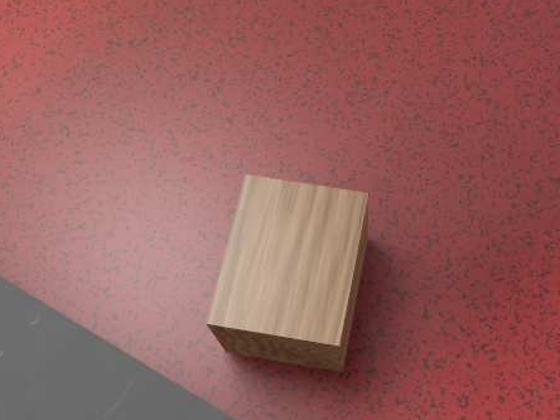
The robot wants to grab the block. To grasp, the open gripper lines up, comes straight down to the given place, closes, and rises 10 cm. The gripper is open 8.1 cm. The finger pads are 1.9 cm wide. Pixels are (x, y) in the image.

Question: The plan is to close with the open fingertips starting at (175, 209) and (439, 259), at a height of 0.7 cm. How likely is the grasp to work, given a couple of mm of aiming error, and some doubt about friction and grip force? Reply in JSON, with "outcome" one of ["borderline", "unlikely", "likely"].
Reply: {"outcome": "likely"}
